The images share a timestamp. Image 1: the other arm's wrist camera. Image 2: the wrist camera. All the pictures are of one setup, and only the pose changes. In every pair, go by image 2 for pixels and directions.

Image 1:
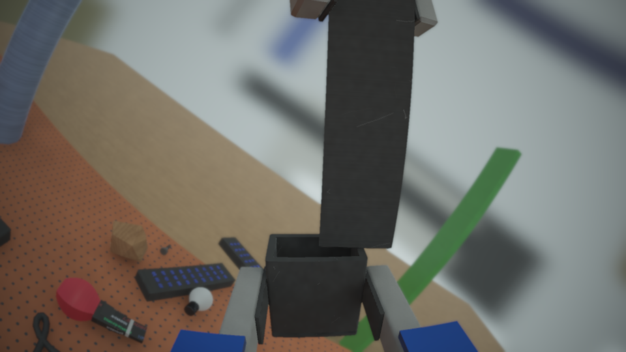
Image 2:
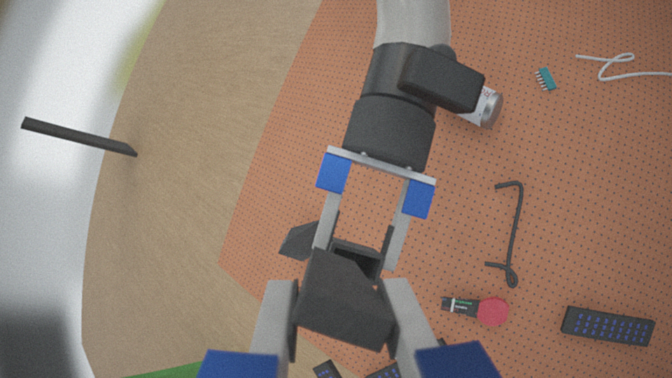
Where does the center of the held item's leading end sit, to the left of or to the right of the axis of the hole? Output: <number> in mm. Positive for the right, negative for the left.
-17.3

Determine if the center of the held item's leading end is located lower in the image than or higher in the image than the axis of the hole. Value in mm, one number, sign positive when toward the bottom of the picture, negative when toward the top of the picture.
-2.3

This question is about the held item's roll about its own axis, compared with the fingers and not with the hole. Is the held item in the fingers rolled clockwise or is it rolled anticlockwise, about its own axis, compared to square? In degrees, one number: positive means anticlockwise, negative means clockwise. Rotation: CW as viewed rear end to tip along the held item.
-22

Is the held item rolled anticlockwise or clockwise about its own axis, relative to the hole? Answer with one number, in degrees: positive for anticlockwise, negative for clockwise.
-5

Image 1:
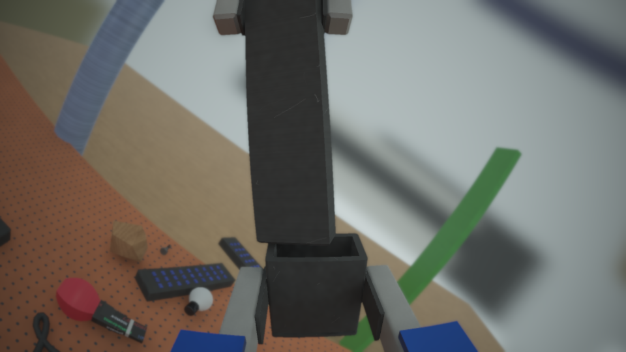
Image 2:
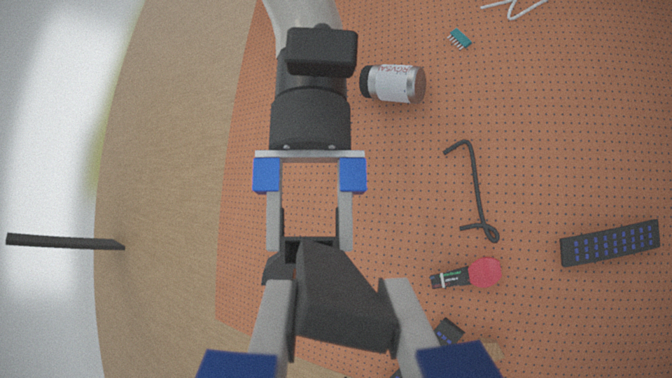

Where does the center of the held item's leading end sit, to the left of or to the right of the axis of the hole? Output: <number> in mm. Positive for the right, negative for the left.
8.0

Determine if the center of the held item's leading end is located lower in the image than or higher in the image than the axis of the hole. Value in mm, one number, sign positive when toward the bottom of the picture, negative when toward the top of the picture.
0.3

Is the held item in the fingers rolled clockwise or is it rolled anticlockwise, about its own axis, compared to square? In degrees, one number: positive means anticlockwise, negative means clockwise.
-18

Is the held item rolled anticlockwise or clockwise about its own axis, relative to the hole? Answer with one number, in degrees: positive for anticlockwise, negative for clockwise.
-17
